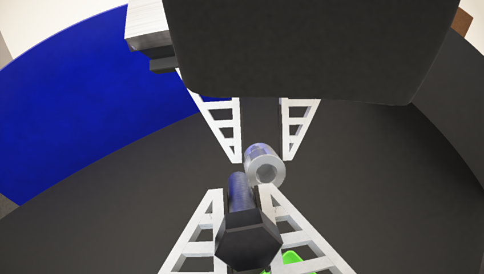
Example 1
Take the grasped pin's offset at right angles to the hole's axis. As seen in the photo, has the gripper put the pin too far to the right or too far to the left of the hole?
It has put it too far to the left.

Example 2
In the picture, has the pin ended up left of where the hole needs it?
Yes

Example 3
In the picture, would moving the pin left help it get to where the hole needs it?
No
